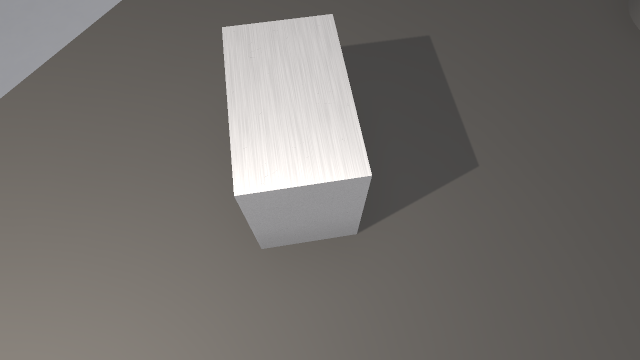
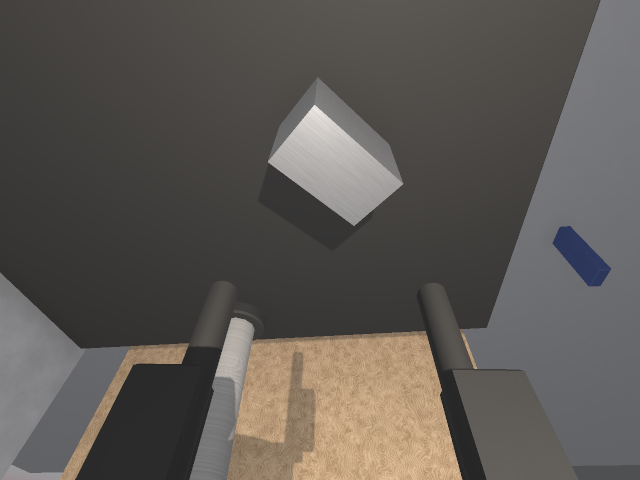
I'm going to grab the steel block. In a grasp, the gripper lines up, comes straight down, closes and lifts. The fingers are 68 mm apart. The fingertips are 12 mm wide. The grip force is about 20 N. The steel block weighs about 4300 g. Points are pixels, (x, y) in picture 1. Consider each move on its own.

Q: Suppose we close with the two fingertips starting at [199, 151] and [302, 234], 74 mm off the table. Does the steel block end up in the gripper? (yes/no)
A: no

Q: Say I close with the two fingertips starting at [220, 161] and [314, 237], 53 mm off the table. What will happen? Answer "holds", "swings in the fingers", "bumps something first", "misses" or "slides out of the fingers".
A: slides out of the fingers
